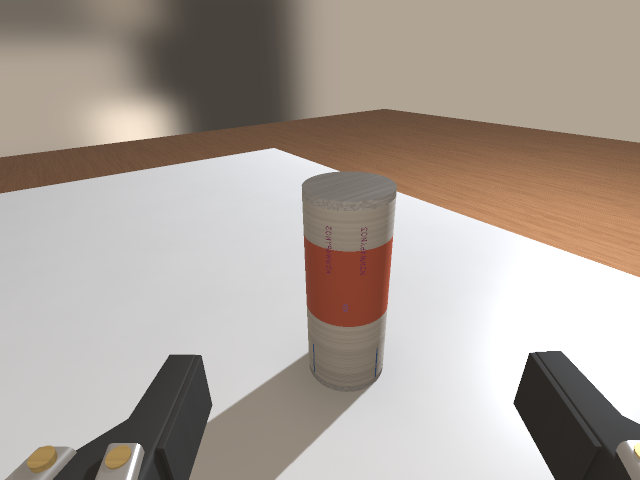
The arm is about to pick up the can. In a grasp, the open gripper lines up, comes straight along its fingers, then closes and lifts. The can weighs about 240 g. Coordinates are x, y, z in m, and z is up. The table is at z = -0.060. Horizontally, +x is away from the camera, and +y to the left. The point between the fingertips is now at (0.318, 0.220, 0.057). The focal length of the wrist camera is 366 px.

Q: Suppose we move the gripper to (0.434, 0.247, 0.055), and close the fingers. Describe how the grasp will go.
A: A finger hits the can on the way in.

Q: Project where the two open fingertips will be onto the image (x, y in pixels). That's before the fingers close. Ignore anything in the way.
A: (217, 222) and (371, 220)

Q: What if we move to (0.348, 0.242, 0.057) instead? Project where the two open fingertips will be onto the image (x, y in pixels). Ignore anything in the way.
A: (169, 314) and (416, 312)

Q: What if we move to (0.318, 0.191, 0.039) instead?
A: (311, 421) and (603, 420)

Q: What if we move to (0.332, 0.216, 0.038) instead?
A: (238, 388) and (498, 386)

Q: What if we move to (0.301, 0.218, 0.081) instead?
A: (179, 362) and (597, 359)

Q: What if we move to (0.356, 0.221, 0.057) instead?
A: (232, 300) and (468, 298)

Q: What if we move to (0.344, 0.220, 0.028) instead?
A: (238, 380) and (468, 378)

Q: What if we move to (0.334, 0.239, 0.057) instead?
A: (163, 342) and (436, 339)

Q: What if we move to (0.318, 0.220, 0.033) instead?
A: (219, 436) and (502, 434)
